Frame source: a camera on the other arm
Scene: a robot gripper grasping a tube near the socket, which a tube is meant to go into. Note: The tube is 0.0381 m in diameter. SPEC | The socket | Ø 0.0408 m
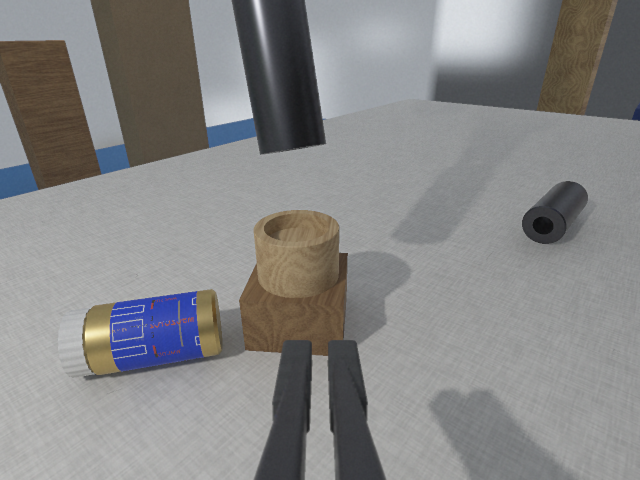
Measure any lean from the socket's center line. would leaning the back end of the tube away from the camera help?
no
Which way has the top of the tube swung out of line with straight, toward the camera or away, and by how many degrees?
Away from the camera, 16°
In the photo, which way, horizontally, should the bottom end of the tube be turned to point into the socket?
Left
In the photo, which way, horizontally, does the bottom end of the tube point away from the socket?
Right
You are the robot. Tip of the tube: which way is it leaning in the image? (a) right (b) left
a
